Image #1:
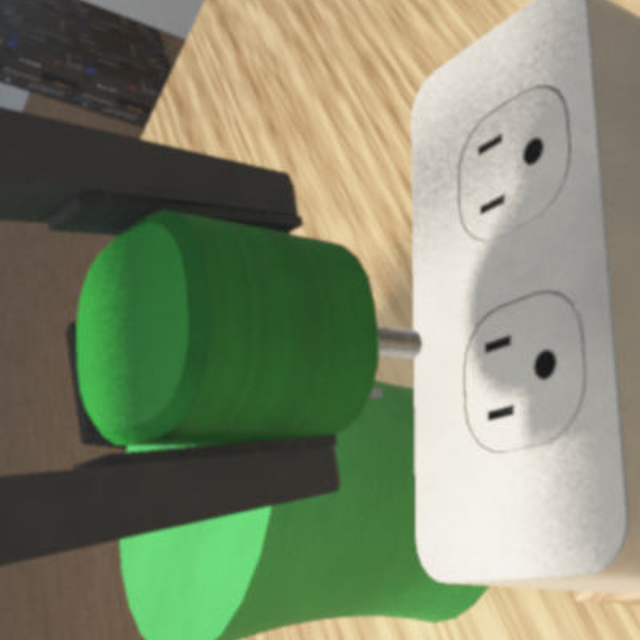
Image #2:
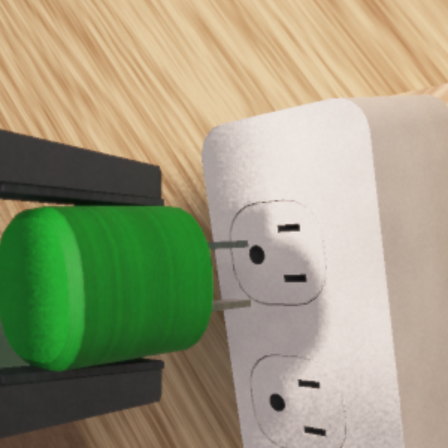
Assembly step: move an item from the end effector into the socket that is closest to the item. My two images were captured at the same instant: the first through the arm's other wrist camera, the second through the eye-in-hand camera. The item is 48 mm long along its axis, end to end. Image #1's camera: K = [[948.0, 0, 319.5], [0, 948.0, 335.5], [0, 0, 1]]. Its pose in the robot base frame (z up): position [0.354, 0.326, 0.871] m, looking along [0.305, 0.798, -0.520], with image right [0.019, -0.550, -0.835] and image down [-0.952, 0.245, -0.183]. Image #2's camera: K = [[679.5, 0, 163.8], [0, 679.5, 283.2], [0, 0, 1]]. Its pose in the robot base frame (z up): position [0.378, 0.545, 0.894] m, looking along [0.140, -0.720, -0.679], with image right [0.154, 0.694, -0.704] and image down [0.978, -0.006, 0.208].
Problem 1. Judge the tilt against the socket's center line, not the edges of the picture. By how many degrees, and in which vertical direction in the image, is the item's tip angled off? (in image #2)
9° down

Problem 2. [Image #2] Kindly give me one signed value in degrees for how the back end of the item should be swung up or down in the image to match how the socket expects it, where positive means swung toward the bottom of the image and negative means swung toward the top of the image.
+9°

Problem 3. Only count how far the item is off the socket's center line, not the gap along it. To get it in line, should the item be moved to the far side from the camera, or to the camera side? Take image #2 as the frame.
To the far side from the camera, 4 mm.

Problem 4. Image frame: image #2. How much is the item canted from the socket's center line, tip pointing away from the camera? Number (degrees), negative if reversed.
-5

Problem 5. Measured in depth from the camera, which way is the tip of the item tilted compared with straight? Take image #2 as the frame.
Toward the camera
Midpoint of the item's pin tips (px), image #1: (387,352)
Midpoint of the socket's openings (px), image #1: (520,372)
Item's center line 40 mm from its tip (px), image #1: (178,333)
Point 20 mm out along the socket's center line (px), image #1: (430,352)
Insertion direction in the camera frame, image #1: [0.83, 0.18, 0.52]
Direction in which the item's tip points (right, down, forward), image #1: [0.76, 0.08, 0.65]
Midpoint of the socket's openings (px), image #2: (275,254)
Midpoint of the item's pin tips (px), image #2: (224,273)
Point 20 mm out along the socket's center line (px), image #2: (224,269)
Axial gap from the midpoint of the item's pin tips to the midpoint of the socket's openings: 25 mm
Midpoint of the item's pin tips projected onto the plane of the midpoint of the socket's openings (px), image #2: (290,253)
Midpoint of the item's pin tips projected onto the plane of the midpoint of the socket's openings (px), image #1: (501,377)
